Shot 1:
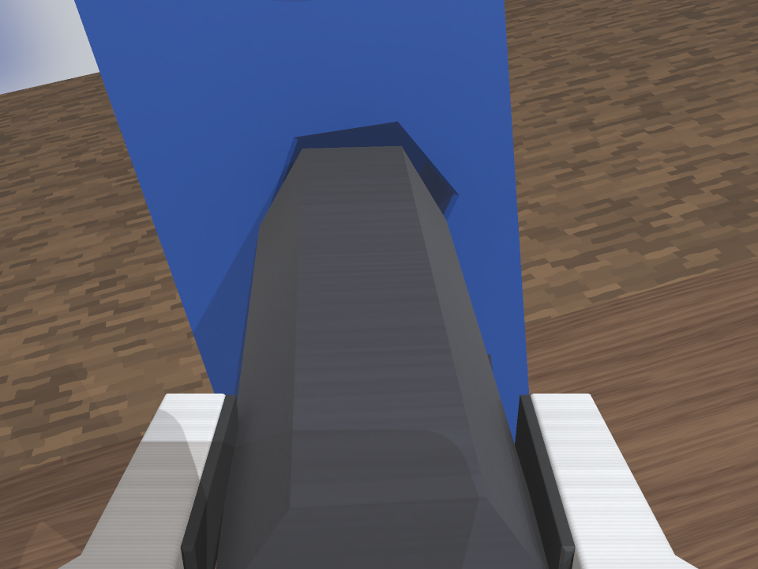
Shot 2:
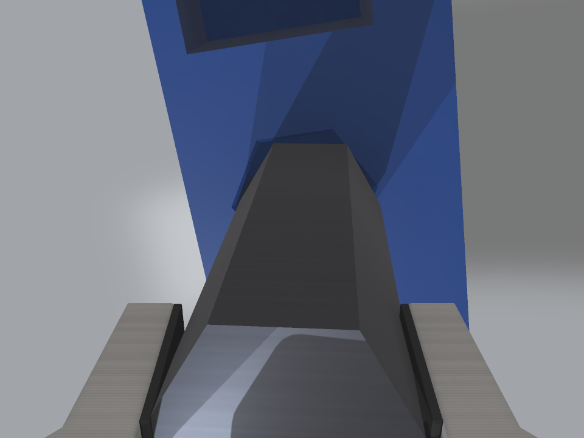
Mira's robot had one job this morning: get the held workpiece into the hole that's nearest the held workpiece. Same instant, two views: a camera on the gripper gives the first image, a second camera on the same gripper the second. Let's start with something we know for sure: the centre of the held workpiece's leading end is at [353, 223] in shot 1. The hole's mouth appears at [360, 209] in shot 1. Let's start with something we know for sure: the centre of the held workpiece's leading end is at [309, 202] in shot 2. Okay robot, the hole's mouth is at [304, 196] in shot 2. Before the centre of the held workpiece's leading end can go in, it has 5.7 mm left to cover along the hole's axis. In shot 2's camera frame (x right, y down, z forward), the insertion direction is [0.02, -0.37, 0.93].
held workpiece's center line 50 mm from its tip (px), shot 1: [366, 373]
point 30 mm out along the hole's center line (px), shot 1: [360, 285]
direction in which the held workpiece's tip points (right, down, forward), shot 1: [-0.07, -0.54, 0.84]
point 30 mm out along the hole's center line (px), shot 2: [304, 237]
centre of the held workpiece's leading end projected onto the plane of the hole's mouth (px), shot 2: [309, 196]
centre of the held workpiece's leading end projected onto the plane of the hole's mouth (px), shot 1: [353, 210]

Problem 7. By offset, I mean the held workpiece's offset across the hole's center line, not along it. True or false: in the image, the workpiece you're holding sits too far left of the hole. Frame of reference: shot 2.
False

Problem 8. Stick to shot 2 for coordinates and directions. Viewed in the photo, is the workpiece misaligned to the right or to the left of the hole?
Right

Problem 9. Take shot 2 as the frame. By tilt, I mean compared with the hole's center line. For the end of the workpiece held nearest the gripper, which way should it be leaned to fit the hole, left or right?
right

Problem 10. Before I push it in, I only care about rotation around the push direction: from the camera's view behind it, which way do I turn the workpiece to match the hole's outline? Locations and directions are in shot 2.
Counterclockwise

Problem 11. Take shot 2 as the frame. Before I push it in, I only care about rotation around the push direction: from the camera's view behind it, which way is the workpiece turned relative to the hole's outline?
Clockwise

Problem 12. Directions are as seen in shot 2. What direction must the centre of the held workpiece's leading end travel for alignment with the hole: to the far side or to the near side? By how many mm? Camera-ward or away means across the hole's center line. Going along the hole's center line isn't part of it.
far side, 0.2 mm

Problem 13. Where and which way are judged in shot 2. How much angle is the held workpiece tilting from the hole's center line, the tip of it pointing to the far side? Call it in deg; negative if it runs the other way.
0

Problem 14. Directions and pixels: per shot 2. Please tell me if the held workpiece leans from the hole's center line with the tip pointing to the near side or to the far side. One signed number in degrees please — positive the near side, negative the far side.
0

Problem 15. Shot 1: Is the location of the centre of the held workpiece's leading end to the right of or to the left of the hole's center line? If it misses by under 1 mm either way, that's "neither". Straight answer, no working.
left
